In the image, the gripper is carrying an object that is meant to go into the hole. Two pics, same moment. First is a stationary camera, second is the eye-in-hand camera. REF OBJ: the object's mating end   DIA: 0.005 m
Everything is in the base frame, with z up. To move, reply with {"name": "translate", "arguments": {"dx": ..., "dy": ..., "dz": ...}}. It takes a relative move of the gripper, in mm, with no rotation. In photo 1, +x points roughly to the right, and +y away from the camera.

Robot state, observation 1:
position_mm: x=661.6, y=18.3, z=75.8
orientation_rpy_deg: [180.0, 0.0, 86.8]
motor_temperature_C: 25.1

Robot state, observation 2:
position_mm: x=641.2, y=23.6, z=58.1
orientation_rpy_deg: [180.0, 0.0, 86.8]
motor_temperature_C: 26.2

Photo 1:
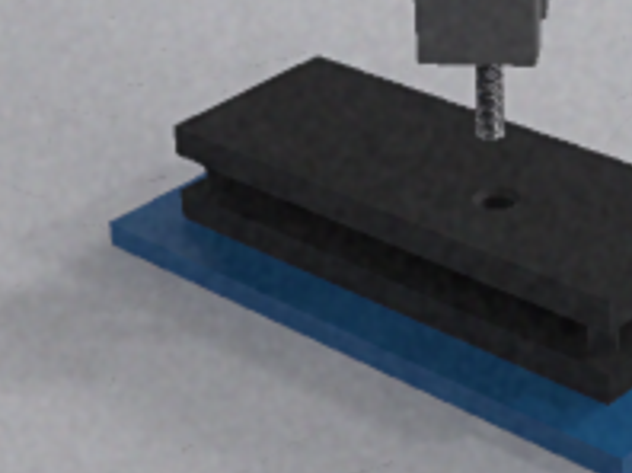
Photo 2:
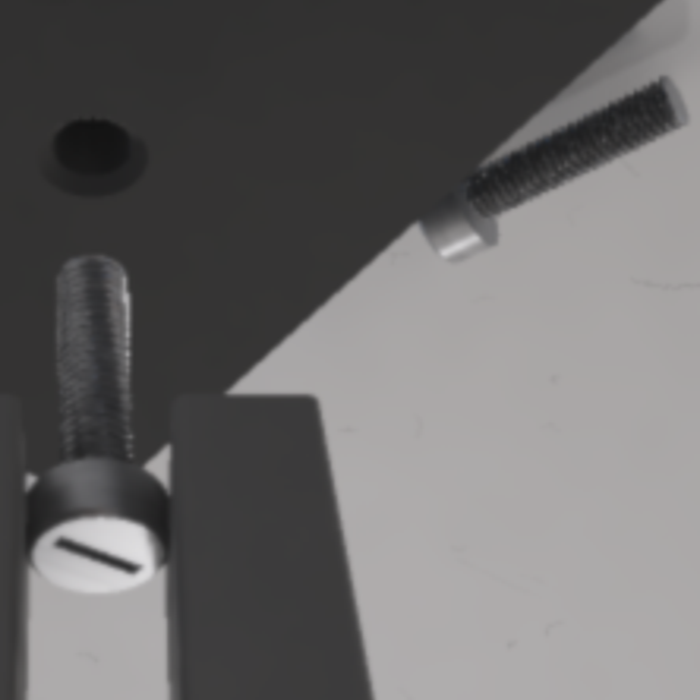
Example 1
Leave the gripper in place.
{"name": "translate", "arguments": {"dx": 0.0, "dy": 0.0, "dz": 0.0}}
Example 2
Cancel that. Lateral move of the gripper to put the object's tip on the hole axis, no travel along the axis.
{"name": "translate", "arguments": {"dx": 0.9, "dy": 0.0, "dz": 0.0}}
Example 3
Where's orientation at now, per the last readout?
[180.0, 0.0, 86.8]
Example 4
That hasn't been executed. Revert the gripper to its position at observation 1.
{"name": "translate", "arguments": {"dx": 20.4, "dy": -5.3, "dz": 17.7}}
